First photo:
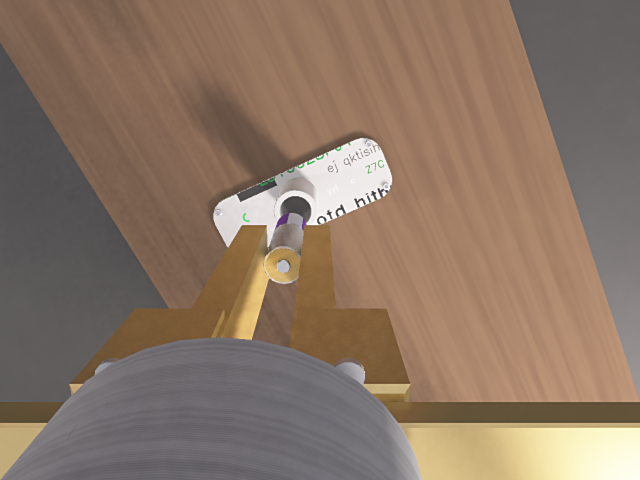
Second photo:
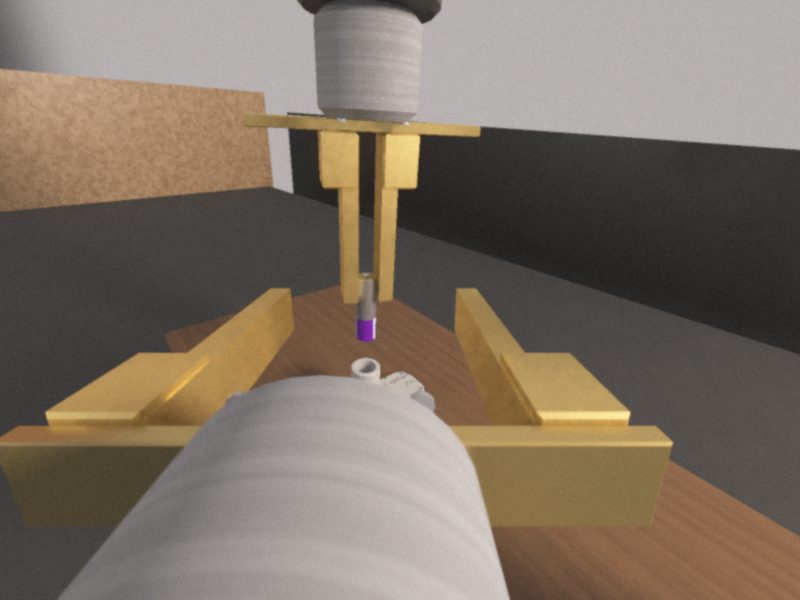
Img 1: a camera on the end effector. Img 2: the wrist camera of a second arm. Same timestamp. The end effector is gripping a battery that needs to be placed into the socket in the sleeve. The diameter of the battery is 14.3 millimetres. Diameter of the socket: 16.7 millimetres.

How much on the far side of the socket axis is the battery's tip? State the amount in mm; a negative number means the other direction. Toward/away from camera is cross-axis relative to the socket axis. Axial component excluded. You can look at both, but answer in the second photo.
-0.7
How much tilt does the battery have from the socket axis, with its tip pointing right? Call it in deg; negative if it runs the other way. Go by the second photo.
0
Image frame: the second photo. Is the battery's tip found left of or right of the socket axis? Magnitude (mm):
0.3 mm left
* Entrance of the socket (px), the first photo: (295, 211)
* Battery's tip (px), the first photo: (291, 227)
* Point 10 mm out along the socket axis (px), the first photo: (294, 216)
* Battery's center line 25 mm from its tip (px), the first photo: (288, 244)
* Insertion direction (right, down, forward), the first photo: [0.00, -0.30, 0.96]
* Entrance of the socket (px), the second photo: (365, 366)
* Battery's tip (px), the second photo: (365, 336)
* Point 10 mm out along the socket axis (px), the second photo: (365, 356)
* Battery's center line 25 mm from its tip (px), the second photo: (366, 307)
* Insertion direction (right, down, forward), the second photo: [-0.05, 0.89, 0.46]
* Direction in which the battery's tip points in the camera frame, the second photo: [-0.05, 0.89, 0.46]
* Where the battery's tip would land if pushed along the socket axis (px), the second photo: (365, 367)
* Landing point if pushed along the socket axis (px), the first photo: (294, 212)
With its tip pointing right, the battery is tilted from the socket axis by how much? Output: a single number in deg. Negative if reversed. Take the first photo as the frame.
0
